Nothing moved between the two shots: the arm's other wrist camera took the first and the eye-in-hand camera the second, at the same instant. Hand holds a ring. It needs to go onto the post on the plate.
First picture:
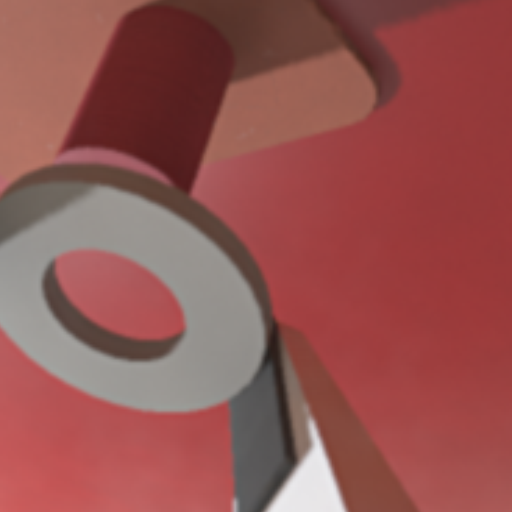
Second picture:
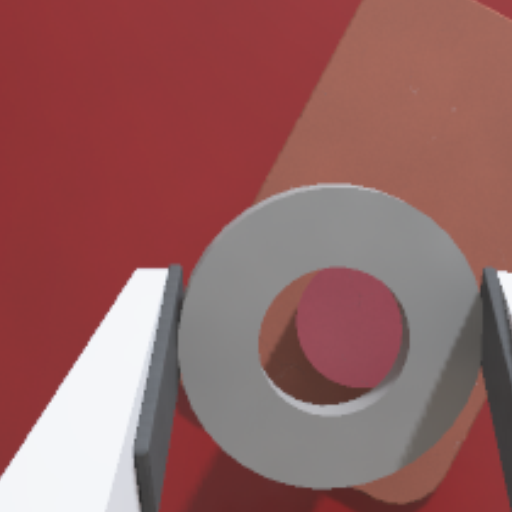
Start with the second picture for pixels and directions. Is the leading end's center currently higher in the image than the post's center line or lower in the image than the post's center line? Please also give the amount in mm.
1.9 mm lower

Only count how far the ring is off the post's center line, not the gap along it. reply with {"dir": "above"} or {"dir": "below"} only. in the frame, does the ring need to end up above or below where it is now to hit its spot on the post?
{"dir": "above"}

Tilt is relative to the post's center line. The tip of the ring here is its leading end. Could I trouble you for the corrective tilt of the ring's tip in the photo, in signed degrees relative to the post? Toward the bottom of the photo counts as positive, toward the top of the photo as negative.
+14°

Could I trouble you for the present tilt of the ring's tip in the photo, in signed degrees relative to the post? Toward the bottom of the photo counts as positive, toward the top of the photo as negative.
-14°

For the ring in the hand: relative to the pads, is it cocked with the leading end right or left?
Left
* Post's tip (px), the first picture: (116, 192)
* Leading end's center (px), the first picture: (124, 286)
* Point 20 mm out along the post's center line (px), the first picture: (76, 297)
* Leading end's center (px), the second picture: (329, 334)
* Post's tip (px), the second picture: (362, 321)
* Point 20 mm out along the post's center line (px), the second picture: (370, 322)
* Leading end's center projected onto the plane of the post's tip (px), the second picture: (327, 332)
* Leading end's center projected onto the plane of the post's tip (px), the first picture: (154, 203)

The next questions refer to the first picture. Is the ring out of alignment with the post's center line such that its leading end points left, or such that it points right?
Right

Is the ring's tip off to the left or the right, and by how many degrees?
The right, 7°
